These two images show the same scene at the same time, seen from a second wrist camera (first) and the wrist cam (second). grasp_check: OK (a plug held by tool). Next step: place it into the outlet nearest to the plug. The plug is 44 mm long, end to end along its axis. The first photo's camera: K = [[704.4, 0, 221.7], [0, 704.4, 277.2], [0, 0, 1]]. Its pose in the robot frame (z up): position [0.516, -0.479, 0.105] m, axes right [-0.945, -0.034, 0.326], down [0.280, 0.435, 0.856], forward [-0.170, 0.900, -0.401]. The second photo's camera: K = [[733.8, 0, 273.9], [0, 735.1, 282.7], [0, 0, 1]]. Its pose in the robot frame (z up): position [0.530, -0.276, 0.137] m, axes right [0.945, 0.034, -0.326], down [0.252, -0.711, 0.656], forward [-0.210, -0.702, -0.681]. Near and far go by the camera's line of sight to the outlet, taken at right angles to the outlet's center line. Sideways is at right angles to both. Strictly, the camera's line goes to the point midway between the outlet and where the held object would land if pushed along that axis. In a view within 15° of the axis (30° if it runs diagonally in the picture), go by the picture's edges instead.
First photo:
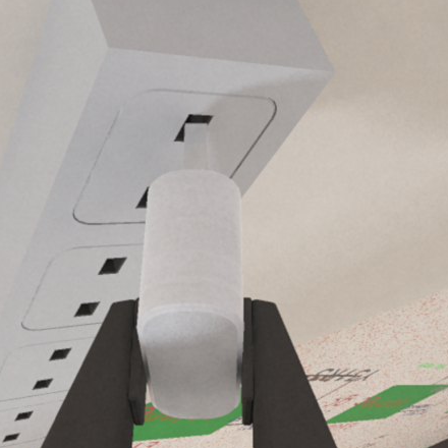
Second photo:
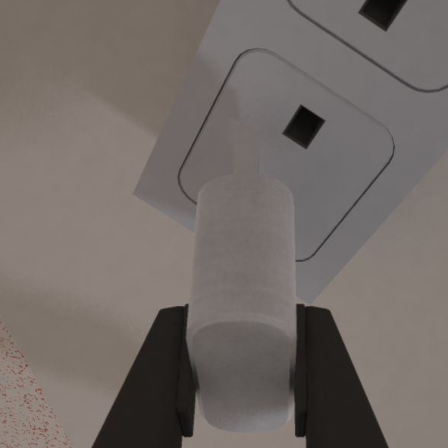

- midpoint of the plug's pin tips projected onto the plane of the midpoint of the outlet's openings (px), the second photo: [258, 166]
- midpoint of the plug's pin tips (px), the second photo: [249, 179]
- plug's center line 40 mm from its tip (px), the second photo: [244, 363]

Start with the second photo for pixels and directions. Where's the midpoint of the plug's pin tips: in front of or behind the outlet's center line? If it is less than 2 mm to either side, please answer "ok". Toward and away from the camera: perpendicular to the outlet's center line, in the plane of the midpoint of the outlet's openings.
behind

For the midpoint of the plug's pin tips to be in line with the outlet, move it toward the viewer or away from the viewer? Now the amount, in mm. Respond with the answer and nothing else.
toward, 2.5 mm
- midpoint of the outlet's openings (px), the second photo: [277, 166]

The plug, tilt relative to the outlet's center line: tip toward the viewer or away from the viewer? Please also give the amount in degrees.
toward, 2°

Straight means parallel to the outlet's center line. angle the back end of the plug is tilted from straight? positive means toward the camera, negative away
-2°
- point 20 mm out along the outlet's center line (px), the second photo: [240, 229]
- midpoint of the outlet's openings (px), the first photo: [171, 165]
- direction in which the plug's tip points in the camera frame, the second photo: [0.00, -0.81, 0.58]
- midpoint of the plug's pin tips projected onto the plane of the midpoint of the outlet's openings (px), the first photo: [190, 157]
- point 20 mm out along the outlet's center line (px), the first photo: [203, 248]
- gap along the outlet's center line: 4.7 mm
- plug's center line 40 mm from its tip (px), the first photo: [193, 352]
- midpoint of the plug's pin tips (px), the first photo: [198, 176]

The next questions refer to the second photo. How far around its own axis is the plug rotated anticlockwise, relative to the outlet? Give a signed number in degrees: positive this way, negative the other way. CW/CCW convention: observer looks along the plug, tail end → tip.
+25

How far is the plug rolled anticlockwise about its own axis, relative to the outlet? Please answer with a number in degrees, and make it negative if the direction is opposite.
+25
